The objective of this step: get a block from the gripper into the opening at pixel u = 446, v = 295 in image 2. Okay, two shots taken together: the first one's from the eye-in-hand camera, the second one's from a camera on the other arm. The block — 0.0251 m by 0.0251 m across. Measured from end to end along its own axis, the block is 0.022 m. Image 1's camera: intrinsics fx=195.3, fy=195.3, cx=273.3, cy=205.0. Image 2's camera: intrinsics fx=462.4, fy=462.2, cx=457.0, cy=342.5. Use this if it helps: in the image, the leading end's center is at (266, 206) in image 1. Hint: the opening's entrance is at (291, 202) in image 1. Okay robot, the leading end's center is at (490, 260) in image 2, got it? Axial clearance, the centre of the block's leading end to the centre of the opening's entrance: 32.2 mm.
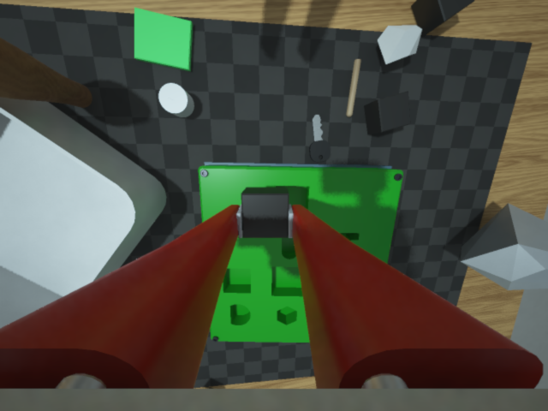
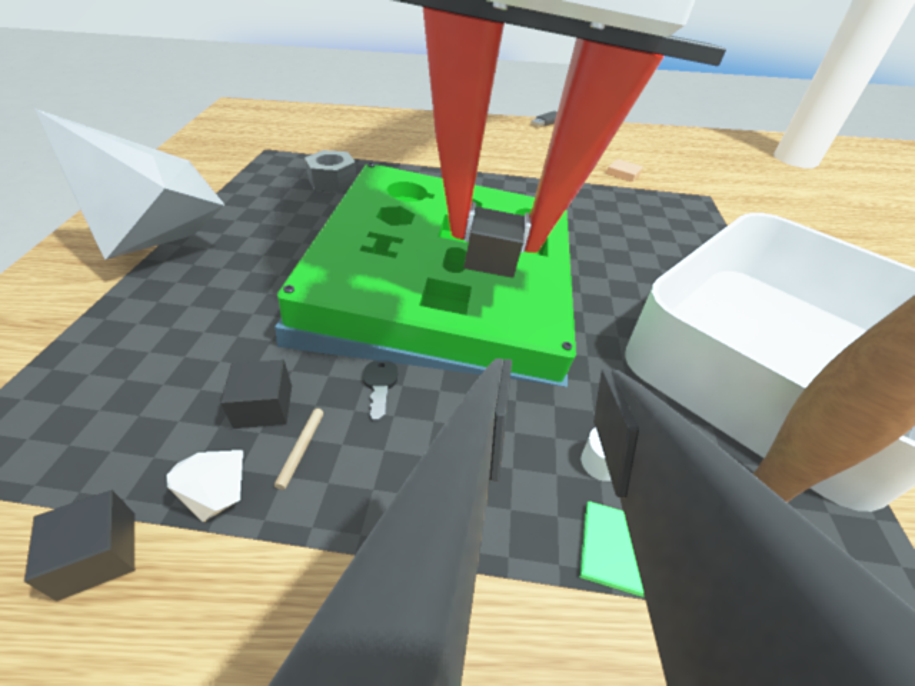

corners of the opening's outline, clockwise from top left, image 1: (275, 185), (309, 186), (307, 218), (275, 217)
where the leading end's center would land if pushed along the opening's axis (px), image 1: (268, 196)
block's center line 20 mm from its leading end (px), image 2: (498, 225)

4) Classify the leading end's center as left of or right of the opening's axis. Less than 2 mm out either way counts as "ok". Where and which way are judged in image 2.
right

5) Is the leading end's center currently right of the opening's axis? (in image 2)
yes
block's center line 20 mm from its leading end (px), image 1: (265, 215)
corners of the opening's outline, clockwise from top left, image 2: (427, 277), (472, 286), (466, 315), (418, 305)

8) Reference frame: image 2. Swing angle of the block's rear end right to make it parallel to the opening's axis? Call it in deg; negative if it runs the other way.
-0.1
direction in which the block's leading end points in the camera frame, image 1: [0.00, -0.25, 0.97]
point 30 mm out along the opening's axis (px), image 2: (453, 251)
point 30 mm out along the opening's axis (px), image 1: (296, 212)

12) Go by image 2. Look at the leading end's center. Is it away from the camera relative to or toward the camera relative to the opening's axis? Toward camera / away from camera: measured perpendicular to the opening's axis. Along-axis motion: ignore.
toward
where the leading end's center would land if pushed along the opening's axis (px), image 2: (478, 307)

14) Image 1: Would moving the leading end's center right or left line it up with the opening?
right

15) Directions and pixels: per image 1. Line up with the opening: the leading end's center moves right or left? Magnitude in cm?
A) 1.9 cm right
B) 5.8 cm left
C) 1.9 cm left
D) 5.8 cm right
A
